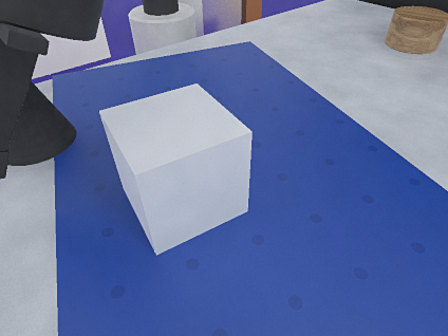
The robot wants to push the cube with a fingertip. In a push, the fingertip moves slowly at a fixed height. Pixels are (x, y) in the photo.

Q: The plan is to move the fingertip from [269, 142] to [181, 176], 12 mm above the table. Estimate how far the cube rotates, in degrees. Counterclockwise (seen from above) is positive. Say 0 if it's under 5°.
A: 11
